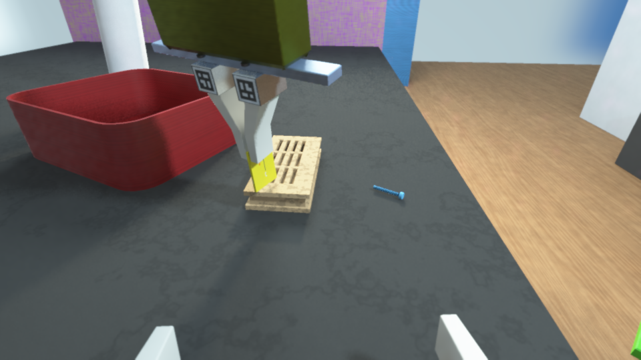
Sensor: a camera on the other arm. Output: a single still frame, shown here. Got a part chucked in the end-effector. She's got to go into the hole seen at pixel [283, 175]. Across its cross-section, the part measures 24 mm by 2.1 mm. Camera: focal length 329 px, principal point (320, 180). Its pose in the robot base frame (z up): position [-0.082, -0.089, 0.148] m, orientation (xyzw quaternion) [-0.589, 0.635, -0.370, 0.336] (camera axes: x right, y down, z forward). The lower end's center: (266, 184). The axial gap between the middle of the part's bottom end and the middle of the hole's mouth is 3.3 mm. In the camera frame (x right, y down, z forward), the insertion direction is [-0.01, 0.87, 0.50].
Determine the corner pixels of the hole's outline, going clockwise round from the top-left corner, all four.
(284, 167), (288, 168), (283, 183), (278, 183)
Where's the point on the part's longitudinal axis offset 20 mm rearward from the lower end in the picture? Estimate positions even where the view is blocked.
(261, 160)
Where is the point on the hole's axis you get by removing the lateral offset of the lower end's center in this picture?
(283, 171)
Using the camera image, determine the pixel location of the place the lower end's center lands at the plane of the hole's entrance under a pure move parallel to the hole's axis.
(266, 188)
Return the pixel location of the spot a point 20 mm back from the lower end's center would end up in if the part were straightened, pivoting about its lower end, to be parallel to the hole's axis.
(264, 160)
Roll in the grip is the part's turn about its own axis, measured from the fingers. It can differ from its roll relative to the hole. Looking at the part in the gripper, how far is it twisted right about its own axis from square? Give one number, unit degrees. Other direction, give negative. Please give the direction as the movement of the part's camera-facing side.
0
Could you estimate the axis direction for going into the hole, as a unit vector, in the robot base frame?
[0.00, 0.00, -1.00]
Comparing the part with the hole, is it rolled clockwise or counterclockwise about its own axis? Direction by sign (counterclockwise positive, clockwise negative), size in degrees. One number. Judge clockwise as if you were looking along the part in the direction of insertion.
-27
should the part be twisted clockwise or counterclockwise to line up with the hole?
counterclockwise
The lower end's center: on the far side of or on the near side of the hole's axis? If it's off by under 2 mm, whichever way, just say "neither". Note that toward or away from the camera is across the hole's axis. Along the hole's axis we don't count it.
near side
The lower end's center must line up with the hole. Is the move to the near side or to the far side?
far side
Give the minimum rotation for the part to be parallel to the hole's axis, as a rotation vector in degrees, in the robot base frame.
[6, -1, 0]
